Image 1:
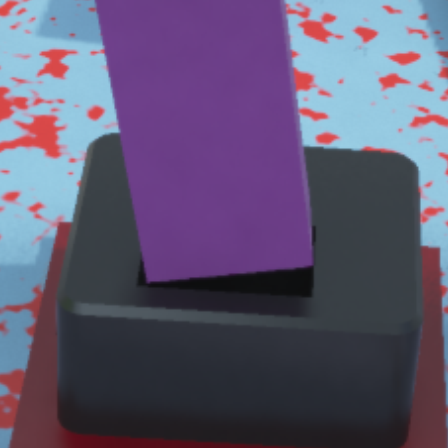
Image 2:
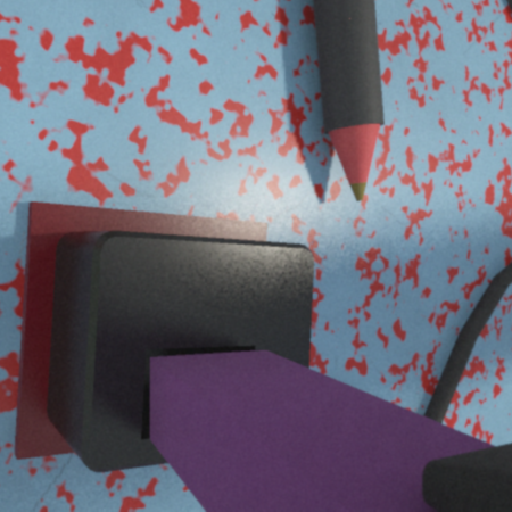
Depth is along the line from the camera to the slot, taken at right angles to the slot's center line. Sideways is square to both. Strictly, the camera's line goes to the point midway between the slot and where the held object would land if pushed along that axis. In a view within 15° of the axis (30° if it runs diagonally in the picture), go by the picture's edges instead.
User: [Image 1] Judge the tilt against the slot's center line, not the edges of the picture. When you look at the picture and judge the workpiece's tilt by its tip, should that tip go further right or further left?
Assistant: The tip should go further left.
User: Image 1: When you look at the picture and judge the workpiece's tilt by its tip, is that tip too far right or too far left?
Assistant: The tip is too far right.
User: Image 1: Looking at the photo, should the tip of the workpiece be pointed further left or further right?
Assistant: It should be pointed further left.
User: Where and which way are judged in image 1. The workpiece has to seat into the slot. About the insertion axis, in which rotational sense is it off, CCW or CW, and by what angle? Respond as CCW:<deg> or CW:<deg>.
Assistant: CCW:3.4
